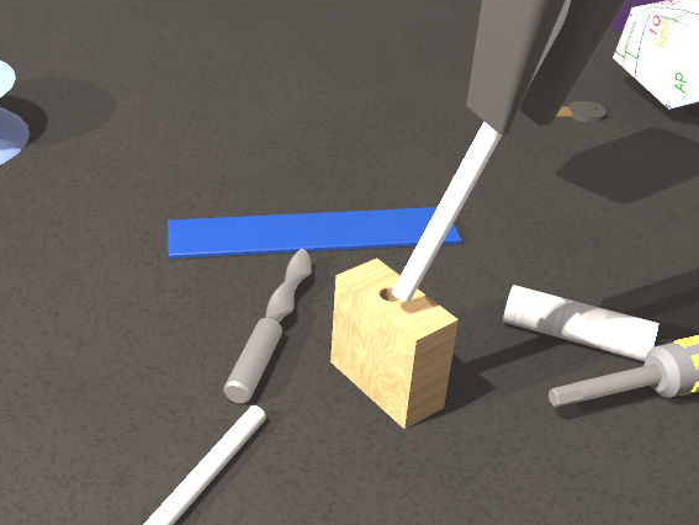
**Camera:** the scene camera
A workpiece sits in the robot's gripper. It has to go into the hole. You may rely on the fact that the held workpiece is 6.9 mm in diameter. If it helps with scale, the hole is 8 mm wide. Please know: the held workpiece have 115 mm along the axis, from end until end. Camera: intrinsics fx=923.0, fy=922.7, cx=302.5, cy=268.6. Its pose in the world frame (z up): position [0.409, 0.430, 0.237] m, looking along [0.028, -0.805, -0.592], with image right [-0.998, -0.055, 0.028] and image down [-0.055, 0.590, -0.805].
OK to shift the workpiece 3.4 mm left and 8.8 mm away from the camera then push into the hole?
Not yet. Tilt the workpiece's rear end 20° left and 14° towards the camera, pivoting on its tip. Then make that move, and slide it straight in.
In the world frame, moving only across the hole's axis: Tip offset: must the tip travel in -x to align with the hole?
No
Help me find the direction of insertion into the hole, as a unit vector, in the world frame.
[0.00, 0.00, -1.00]
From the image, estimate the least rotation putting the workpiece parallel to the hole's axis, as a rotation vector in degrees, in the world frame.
[-11, 22, 0]
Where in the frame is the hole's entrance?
[391, 293]
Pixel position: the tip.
[401, 296]
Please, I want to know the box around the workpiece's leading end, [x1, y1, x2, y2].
[392, 290, 410, 301]
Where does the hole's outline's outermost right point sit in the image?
[402, 295]
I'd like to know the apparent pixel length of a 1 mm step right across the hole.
2.9
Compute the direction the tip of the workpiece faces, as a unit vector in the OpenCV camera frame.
[-0.40, 0.83, 0.39]
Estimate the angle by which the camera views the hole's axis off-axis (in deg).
53°
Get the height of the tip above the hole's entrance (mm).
6.3 mm
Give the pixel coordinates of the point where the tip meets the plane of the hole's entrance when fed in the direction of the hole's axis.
[399, 310]
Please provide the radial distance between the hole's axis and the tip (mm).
9.5 mm
